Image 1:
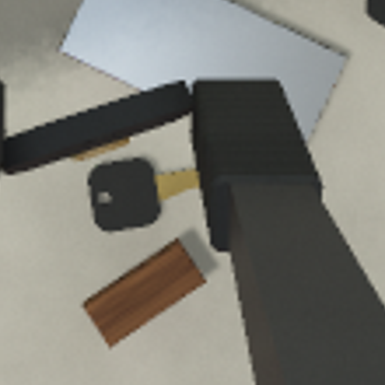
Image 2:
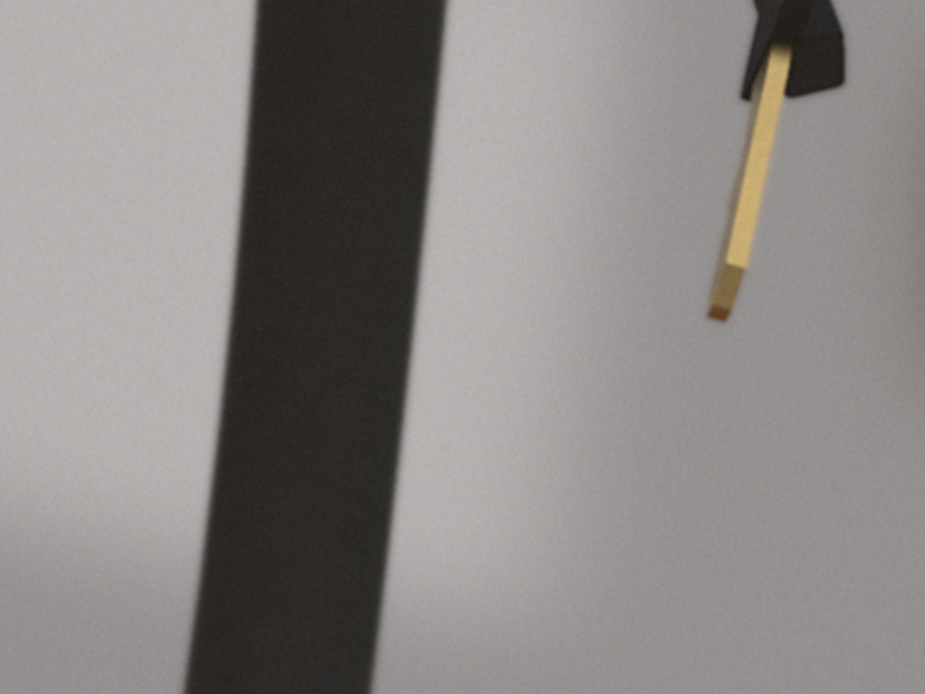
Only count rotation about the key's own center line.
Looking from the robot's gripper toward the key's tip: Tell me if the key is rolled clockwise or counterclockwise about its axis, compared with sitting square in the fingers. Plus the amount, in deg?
Counterclockwise, 18°

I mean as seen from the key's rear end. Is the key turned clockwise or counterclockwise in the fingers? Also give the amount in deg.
Counterclockwise, 18°

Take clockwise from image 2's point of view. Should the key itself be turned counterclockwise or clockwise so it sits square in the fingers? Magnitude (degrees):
Counterclockwise, 18°

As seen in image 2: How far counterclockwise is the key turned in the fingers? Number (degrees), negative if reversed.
-18
